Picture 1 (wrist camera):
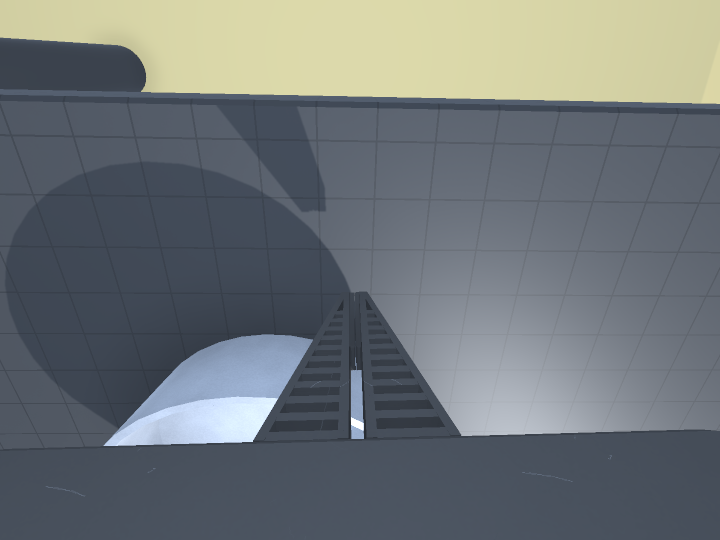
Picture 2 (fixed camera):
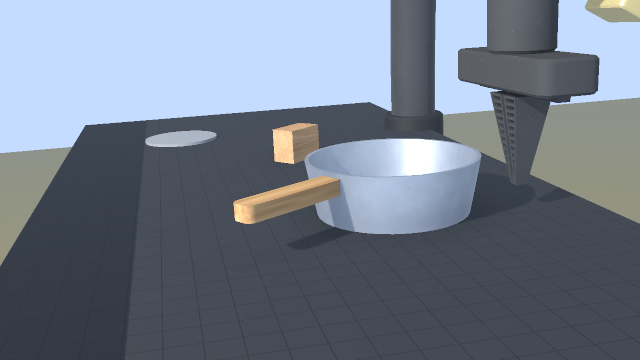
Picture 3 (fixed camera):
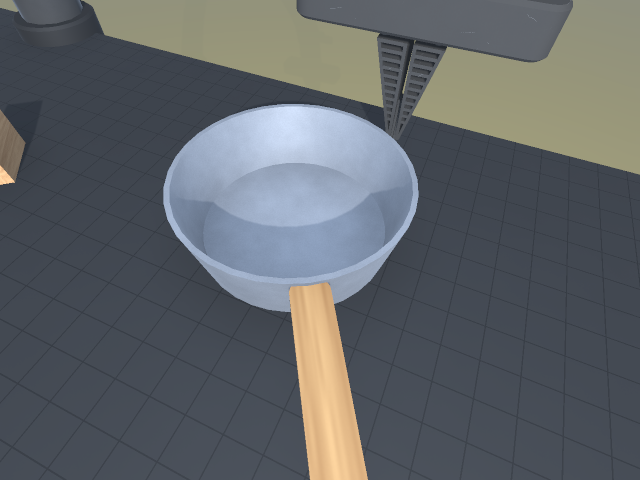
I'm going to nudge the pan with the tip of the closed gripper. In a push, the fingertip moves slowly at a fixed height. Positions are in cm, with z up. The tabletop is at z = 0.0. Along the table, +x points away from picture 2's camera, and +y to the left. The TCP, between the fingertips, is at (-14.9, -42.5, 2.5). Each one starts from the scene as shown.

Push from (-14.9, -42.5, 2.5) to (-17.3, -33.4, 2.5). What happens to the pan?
It slides, and turns clockwise by about 20° (seen from above).

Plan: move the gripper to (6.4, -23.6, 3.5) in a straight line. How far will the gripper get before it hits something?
About 3.4 cm

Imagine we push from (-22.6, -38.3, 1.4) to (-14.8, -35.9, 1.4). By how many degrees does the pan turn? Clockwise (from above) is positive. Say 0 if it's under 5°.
-19

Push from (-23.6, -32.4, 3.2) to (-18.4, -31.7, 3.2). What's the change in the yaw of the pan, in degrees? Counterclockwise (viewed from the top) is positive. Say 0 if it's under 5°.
0

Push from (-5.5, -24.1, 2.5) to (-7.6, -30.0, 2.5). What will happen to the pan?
It slides, and turns clockwise by about 20° (seen from above).
